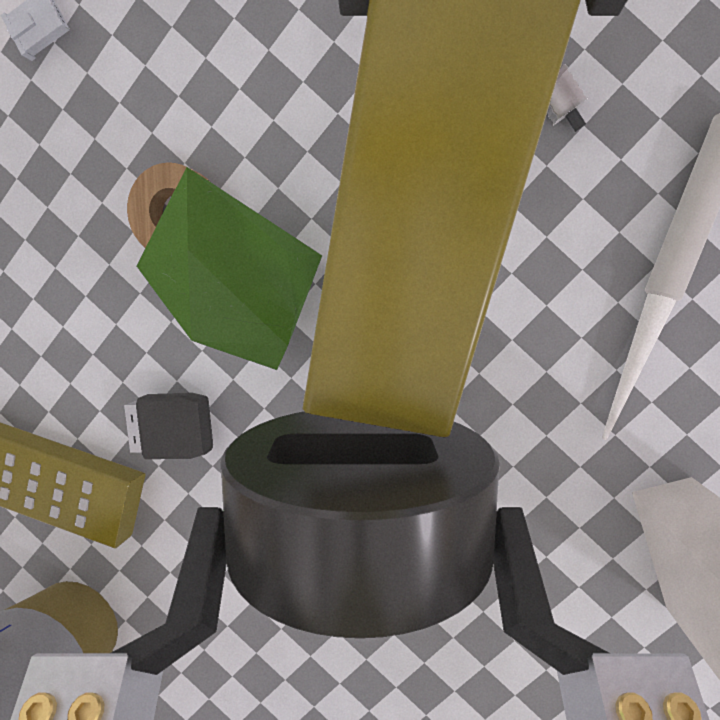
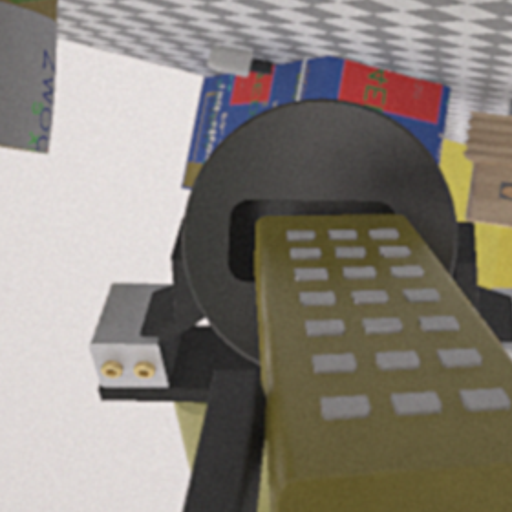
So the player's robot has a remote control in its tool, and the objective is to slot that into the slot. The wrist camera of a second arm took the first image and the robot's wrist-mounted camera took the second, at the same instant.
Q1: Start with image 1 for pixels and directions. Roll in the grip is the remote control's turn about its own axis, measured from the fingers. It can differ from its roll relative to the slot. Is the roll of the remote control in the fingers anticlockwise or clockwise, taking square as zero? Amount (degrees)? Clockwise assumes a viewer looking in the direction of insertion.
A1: 1° clockwise
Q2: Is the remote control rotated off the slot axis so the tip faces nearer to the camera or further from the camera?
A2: further
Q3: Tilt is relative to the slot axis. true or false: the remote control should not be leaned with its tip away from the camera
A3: true
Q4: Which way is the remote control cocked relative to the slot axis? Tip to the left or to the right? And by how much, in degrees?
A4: 11° left
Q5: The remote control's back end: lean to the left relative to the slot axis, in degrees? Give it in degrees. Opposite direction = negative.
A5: -11
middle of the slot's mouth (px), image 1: (353, 447)
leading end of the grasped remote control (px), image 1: (376, 411)
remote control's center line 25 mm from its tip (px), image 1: (401, 301)
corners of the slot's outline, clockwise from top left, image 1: (277, 433), (429, 433), (441, 464), (263, 464)
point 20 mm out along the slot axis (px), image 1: (352, 359)
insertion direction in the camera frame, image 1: [0.00, 0.98, 0.21]
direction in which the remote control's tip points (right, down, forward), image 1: [-0.19, 0.91, 0.38]
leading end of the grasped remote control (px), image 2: (332, 245)
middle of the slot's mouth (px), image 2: (312, 241)
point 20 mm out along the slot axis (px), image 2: (301, 250)
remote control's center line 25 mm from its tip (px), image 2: (346, 283)
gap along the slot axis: 8.5 mm
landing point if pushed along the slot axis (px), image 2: (335, 242)
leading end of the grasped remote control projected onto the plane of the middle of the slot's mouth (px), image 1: (375, 447)
